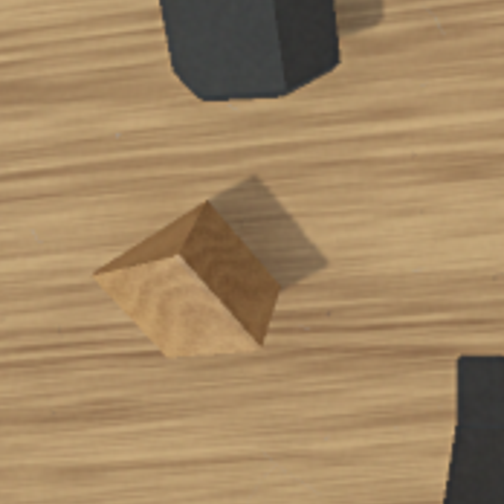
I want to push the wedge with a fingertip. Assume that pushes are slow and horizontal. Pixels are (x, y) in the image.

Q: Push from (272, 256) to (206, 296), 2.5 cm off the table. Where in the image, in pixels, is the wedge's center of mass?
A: (194, 288)

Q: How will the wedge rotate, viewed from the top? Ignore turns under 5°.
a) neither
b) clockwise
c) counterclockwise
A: a
